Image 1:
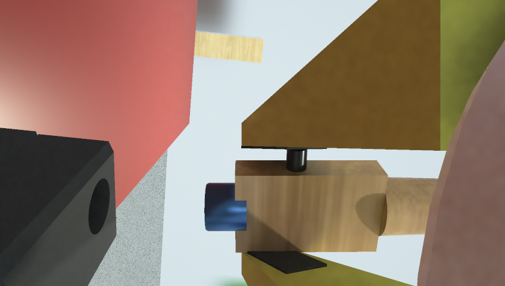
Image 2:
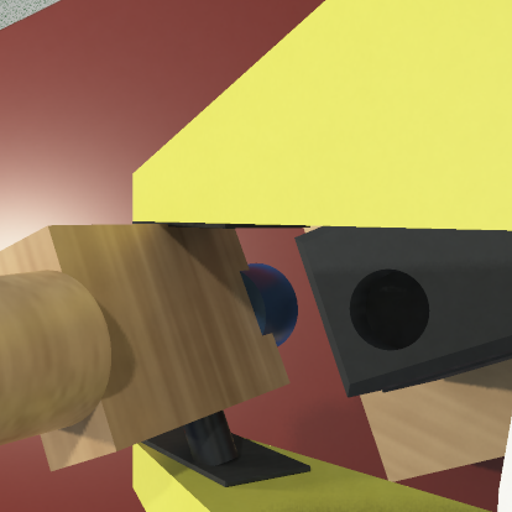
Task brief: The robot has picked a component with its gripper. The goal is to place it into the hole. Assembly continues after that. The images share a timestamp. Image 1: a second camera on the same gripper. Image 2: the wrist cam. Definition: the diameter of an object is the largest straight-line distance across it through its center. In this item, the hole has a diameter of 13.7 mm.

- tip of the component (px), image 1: (206, 206)
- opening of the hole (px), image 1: (99, 206)
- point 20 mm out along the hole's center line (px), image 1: (181, 214)
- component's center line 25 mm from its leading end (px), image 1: (297, 206)
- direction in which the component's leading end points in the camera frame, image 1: [-1.00, 0.00, -0.03]
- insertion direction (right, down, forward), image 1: [-0.99, -0.10, -0.02]
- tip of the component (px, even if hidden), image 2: (259, 306)
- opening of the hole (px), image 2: (388, 309)
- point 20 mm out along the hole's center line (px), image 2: (344, 308)
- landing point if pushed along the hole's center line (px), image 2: (324, 307)
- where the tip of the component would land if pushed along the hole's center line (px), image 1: (115, 197)

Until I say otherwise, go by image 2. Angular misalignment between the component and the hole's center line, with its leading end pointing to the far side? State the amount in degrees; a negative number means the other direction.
0

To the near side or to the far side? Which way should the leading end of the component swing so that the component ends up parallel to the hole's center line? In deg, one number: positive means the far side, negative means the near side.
0

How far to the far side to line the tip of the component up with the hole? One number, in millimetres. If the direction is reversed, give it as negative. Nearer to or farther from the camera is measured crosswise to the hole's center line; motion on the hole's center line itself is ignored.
-11.4

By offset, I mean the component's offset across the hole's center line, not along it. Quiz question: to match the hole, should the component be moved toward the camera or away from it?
Toward it

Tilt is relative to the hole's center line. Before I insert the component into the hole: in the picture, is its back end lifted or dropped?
Dropped

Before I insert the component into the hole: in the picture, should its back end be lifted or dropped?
Lifted

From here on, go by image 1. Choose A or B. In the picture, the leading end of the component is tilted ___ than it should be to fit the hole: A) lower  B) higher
A

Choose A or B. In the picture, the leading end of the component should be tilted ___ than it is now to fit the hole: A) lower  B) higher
B

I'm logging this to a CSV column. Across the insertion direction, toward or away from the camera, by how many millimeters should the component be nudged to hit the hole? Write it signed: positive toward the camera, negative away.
11.1

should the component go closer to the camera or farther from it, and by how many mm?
closer to the camera, 11.1 mm
